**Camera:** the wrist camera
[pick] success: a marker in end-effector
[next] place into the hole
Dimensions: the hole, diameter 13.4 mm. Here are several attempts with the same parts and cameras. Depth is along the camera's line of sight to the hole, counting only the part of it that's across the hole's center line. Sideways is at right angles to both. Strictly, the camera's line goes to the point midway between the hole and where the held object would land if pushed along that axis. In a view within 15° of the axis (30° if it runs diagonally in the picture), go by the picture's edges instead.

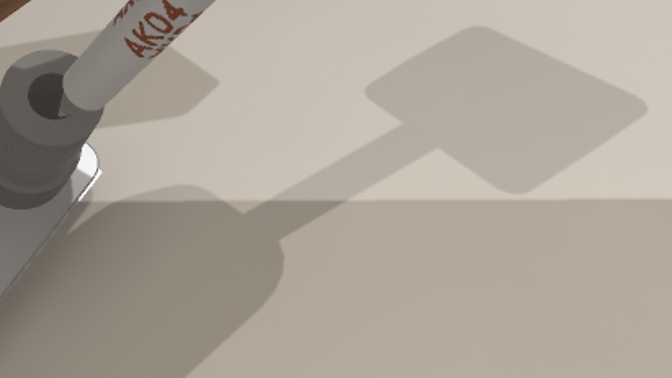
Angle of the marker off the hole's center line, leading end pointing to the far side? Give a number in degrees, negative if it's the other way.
-8
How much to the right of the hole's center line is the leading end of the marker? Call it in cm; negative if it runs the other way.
+0.36
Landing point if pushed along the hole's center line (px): (60, 115)

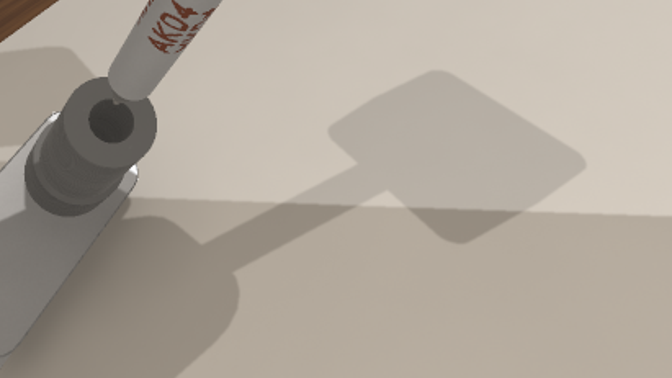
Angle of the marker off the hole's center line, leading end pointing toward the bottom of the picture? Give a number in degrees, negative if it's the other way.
+2
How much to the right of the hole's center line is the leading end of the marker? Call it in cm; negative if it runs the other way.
-0.14
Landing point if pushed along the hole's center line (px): (107, 112)

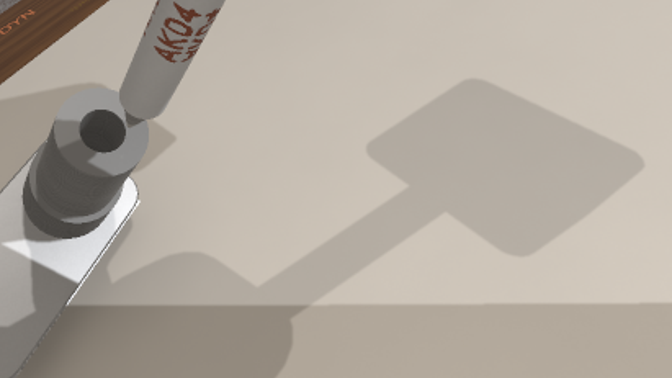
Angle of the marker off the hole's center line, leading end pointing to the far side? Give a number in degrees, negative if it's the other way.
-2
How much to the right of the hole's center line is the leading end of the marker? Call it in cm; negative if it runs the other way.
+0.57
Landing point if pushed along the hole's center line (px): (120, 141)

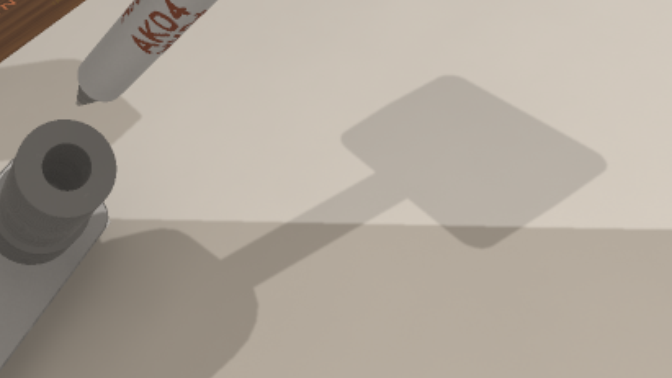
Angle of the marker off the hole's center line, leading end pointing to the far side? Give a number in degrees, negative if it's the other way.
-5
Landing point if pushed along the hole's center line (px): (70, 118)

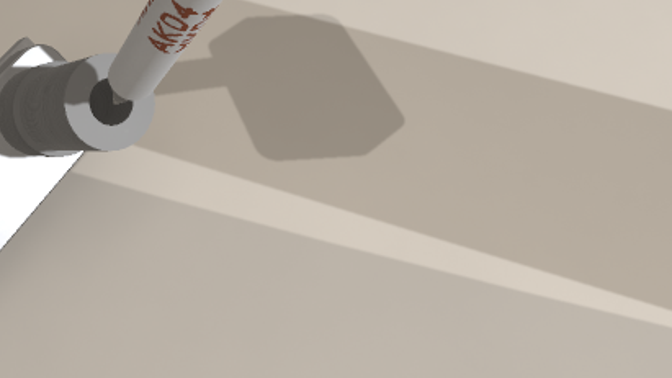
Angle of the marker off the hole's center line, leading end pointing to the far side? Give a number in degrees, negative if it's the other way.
+7
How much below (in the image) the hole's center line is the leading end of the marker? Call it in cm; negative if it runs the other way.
+0.04
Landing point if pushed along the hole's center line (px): (112, 102)

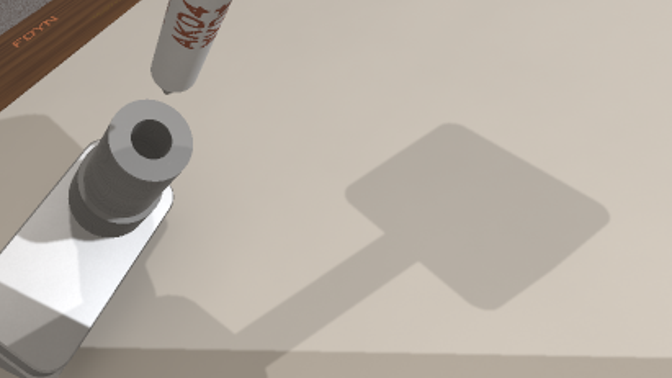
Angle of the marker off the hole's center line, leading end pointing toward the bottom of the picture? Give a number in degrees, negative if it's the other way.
-6
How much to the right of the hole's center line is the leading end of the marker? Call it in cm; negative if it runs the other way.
-0.25
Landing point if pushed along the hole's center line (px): (144, 125)

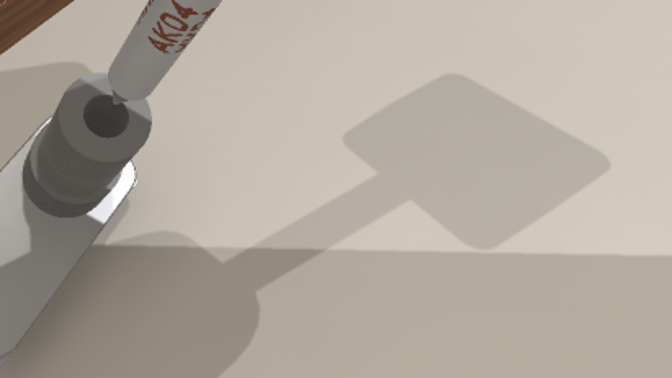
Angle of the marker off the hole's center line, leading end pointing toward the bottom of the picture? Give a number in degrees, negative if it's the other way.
0
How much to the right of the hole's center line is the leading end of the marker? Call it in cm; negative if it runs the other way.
0.00
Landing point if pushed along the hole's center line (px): (106, 115)

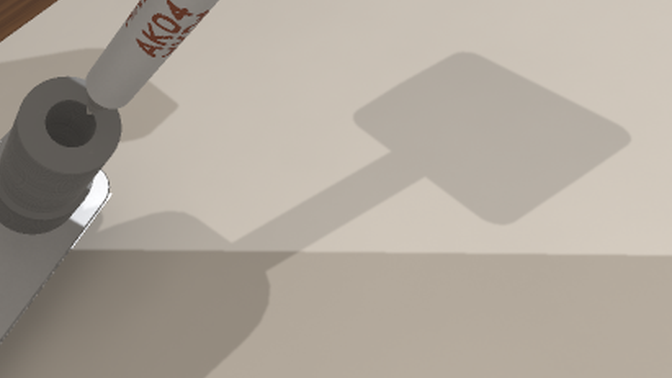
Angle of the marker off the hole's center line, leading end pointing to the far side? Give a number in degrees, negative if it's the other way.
-4
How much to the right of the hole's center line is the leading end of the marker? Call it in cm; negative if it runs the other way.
+0.25
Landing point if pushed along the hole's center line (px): (88, 112)
